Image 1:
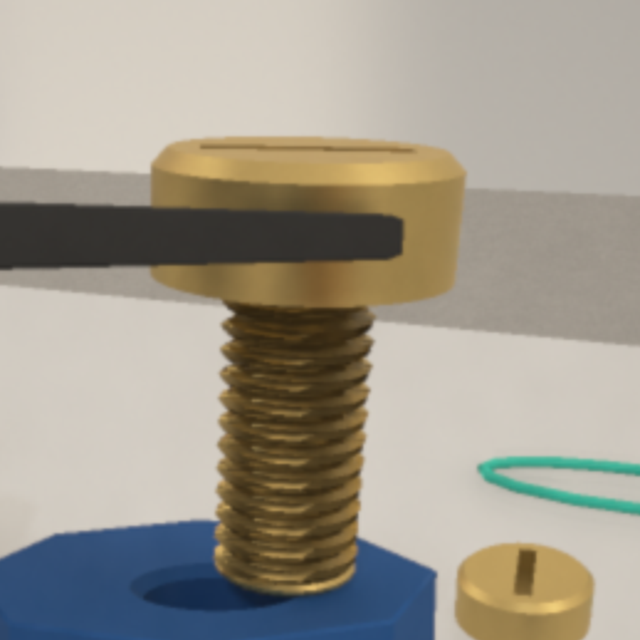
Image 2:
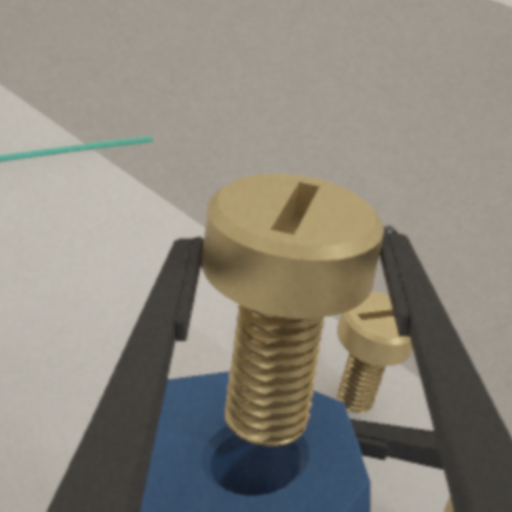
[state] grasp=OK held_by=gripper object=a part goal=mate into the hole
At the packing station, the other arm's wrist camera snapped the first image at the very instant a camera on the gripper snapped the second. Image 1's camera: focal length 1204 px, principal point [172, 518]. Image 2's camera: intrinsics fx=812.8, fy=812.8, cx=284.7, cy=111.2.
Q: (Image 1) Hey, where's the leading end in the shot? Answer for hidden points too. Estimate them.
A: [284, 568]
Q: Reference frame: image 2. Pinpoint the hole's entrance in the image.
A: [255, 454]
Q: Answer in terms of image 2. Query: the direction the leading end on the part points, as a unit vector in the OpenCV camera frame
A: [-0.13, 0.94, 0.32]
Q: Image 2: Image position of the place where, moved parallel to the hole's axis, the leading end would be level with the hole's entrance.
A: [266, 427]
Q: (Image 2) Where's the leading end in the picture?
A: [266, 418]
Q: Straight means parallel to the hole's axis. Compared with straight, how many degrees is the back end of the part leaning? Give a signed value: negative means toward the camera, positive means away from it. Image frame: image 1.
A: -9°
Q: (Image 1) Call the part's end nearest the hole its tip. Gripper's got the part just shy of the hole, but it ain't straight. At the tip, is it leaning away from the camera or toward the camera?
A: Away
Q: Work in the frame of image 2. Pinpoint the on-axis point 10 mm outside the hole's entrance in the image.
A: [253, 418]
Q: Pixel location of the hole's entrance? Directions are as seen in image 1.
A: [217, 585]
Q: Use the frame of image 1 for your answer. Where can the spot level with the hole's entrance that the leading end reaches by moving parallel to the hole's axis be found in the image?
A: [284, 584]
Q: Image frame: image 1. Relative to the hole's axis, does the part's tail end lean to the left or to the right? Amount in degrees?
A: 2° right
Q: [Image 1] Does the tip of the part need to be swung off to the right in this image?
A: Yes.
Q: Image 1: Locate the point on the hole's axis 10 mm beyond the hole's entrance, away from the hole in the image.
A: [217, 514]
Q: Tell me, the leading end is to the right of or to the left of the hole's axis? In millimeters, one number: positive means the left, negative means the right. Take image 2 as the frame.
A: -3
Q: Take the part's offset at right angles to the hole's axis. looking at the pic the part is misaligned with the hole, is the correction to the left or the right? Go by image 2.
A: to the left
